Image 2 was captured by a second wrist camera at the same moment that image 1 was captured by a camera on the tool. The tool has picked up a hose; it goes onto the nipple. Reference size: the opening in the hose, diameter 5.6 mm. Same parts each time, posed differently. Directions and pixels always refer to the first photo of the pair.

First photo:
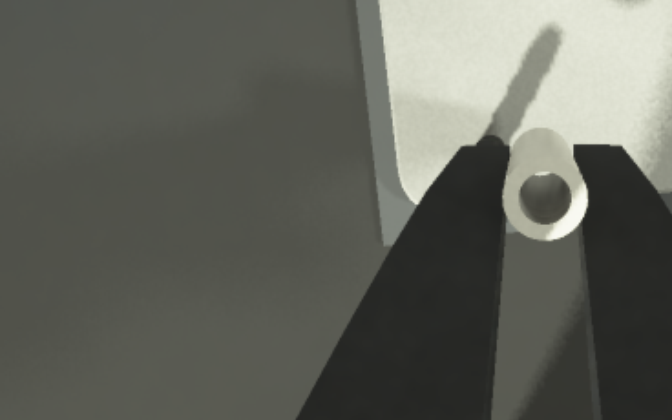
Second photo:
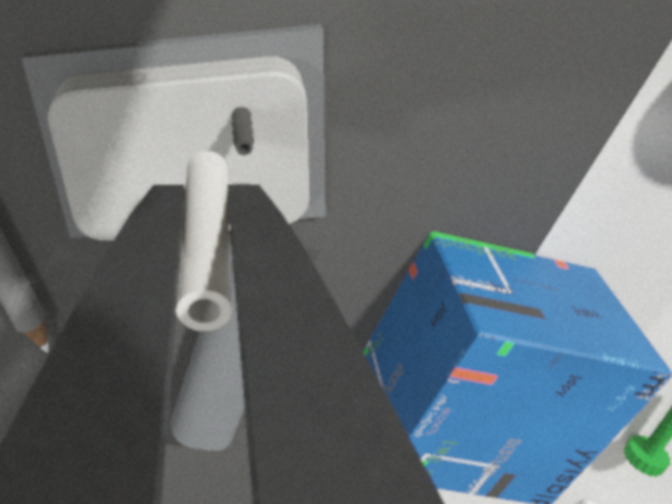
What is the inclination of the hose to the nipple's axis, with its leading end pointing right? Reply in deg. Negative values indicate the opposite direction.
-0.7
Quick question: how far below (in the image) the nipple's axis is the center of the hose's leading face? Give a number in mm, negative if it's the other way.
-1
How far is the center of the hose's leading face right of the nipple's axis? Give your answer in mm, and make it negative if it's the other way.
9
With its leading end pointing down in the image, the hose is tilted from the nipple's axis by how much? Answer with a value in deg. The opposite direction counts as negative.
-0.5
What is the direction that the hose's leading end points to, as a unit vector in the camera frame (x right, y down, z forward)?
[-0.02, -0.05, 1.00]

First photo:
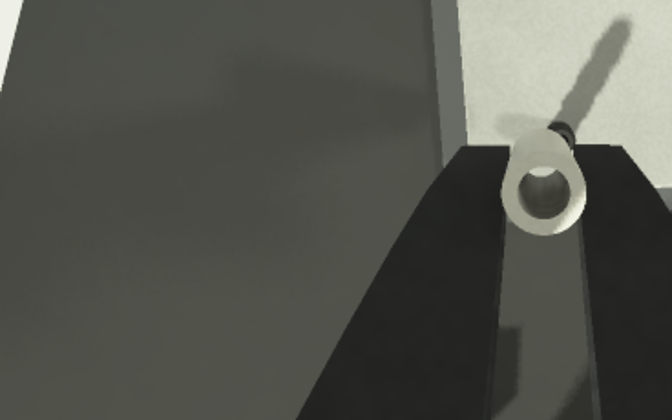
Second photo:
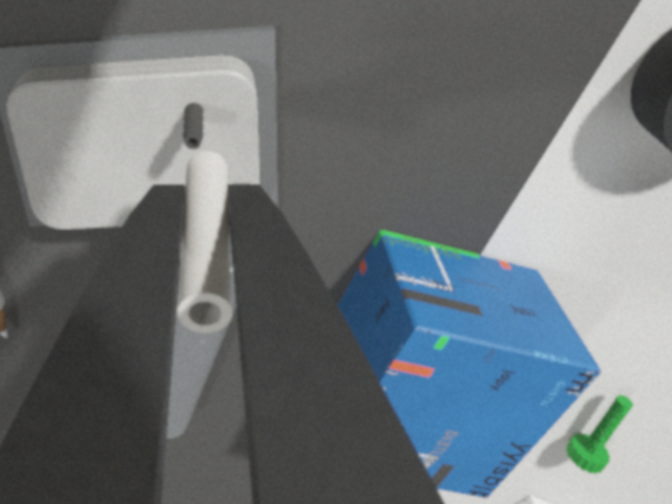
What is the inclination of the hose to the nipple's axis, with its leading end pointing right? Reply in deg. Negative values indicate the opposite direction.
-0.5
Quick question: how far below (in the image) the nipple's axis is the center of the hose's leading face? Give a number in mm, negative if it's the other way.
1
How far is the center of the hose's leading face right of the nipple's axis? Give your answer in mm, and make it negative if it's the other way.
-3
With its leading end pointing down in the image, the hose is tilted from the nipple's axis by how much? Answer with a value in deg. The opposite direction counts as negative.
0.3
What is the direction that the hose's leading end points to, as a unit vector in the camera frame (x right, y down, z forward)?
[-0.02, -0.04, 1.00]

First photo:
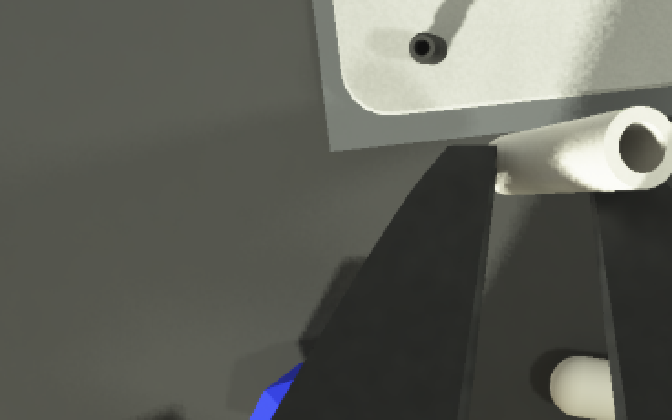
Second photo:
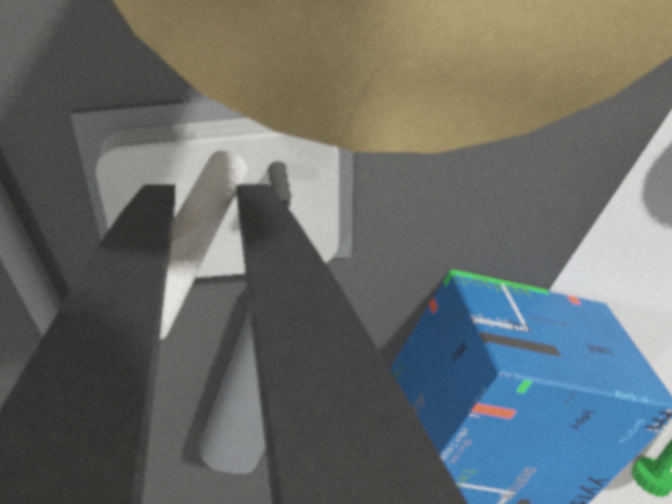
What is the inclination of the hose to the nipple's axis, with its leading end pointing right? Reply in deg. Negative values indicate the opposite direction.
-20.6
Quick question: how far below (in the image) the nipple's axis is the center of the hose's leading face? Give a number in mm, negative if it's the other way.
18
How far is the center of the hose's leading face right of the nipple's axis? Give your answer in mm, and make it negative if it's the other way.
14
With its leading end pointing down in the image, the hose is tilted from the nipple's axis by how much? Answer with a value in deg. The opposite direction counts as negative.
7.5
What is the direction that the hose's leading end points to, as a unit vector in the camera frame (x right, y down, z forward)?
[-0.36, 0.09, 0.93]

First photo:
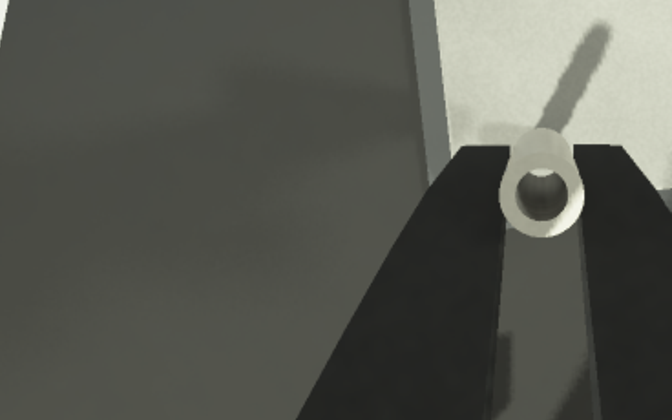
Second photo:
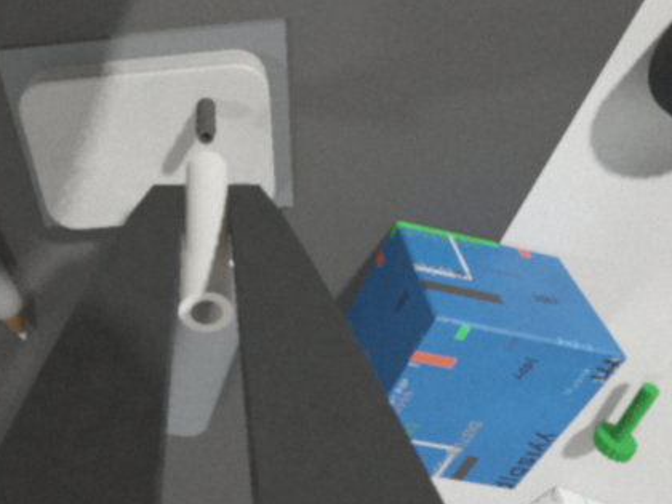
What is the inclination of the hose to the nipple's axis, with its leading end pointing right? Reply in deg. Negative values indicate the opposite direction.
0.0
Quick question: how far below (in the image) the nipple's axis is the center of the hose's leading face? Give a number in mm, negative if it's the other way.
0
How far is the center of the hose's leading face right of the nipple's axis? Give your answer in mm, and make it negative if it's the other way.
0
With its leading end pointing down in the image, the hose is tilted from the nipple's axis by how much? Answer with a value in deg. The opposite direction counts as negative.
0.0
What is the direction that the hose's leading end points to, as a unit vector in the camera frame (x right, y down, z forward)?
[-0.01, -0.05, 1.00]

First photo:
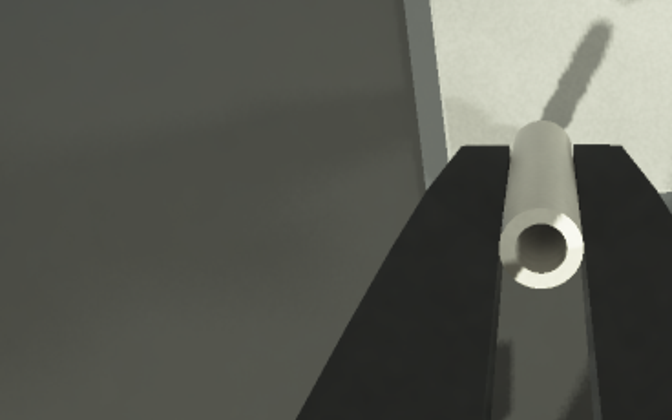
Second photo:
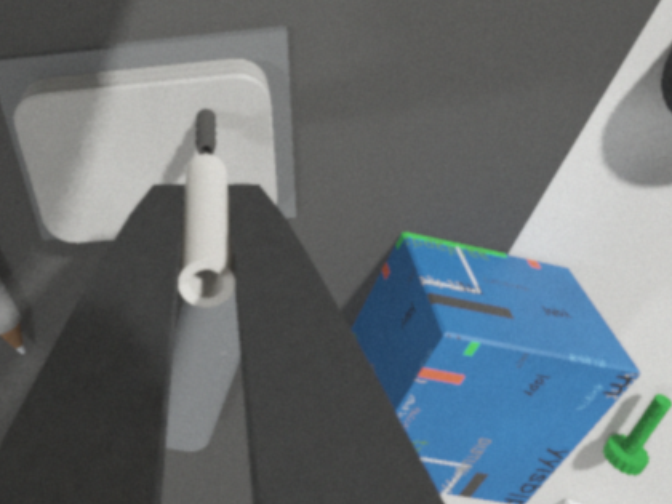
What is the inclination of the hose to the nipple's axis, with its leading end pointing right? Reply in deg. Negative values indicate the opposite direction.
0.1
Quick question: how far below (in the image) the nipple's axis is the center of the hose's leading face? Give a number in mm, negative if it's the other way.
-1
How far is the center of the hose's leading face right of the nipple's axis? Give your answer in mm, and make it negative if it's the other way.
0
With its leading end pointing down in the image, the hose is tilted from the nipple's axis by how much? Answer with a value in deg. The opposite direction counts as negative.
-9.2
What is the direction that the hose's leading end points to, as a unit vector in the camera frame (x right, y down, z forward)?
[-0.01, -0.20, 0.98]
